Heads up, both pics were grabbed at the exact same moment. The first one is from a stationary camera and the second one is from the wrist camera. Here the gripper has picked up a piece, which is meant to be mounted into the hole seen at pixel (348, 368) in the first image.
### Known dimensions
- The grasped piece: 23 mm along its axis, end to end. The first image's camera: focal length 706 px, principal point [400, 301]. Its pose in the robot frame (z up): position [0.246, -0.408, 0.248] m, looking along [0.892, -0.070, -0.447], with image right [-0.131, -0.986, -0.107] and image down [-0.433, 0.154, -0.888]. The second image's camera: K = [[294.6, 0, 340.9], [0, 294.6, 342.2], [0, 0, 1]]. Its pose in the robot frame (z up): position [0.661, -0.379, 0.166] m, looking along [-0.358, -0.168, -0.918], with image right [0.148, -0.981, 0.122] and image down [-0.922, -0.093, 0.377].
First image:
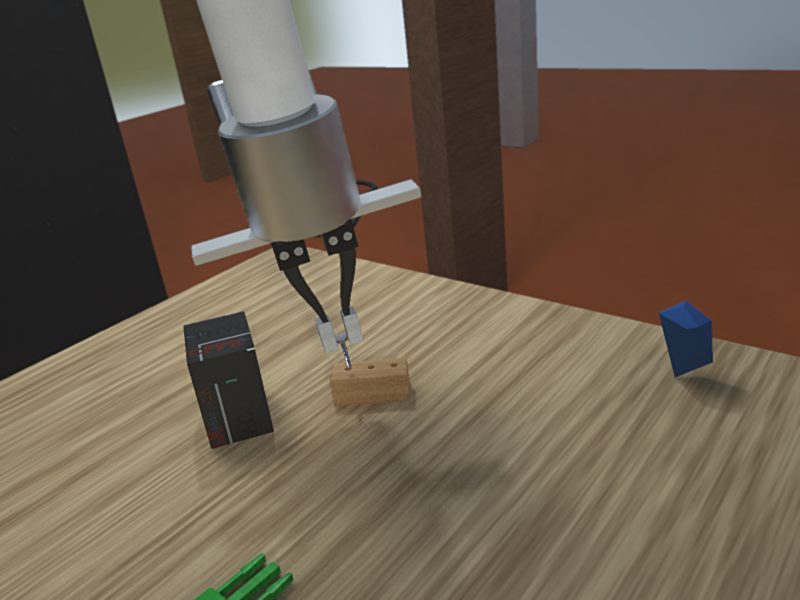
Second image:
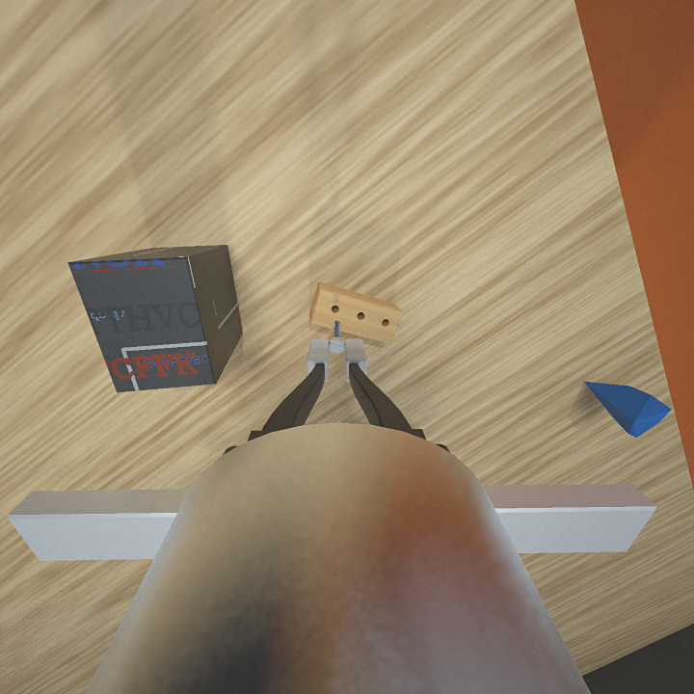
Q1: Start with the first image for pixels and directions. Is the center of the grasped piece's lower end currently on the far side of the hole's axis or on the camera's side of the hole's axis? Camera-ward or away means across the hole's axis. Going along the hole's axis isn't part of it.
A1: Camera's side
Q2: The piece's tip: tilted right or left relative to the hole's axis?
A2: Right
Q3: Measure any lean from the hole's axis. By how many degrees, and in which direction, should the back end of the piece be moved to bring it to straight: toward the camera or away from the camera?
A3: 9°, away from the camera
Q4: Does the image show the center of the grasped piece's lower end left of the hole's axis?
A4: No
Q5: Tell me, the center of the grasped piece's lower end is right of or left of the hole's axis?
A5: Right
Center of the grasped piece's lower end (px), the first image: [349, 365]
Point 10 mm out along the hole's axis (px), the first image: [345, 354]
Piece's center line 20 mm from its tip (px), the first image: [342, 341]
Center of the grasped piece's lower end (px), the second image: [337, 322]
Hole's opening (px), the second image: [335, 309]
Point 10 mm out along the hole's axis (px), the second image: [337, 314]
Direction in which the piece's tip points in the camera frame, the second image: [-0.01, -0.51, 0.86]
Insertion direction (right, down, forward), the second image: [-0.12, -0.38, 0.92]
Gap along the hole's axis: 5.1 mm
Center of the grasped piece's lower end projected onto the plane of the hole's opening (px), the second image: [335, 319]
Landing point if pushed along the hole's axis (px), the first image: [350, 373]
